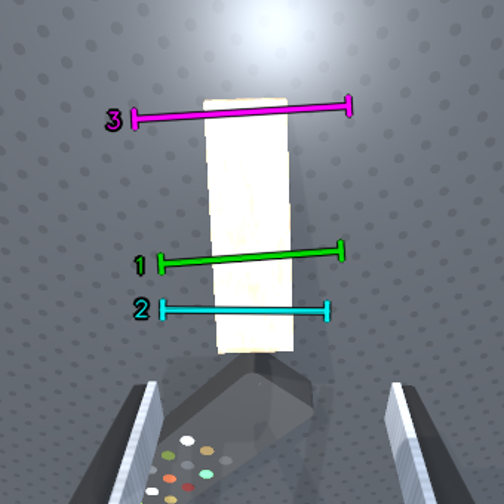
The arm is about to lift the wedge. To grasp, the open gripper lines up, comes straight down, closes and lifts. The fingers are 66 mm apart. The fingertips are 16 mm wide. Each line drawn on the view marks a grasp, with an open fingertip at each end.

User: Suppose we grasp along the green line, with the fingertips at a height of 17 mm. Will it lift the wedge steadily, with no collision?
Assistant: Yes.
